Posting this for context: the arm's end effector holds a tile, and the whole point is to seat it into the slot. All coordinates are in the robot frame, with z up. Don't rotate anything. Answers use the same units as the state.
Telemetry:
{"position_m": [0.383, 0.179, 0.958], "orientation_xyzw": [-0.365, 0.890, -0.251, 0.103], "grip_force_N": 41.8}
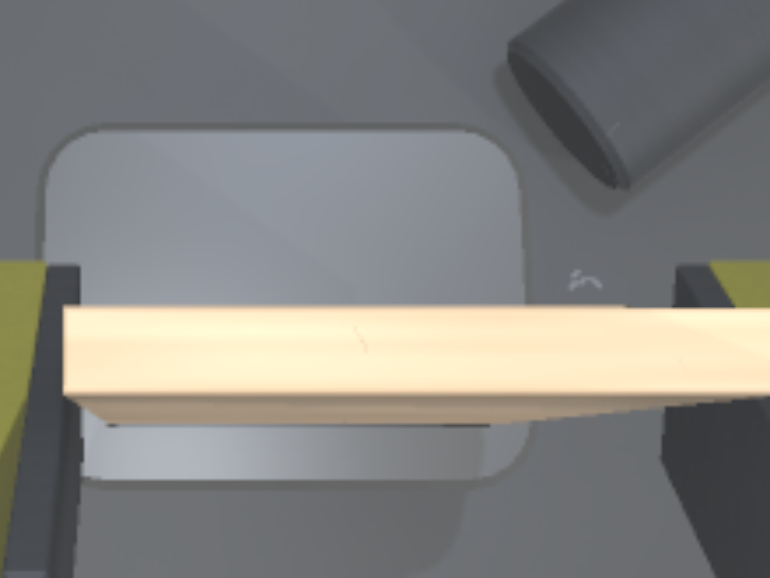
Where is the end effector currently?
[0.383, 0.179, 0.958]
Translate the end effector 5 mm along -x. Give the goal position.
[0.378, 0.179, 0.958]
